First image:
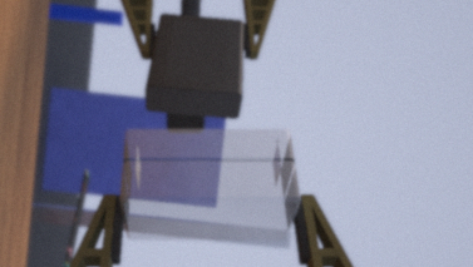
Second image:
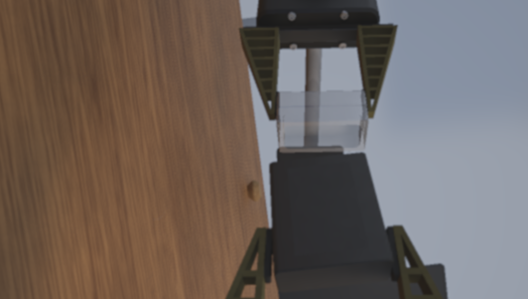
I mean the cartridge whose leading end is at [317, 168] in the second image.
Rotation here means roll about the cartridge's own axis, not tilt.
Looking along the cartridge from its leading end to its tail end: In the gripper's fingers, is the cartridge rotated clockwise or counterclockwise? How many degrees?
3° clockwise
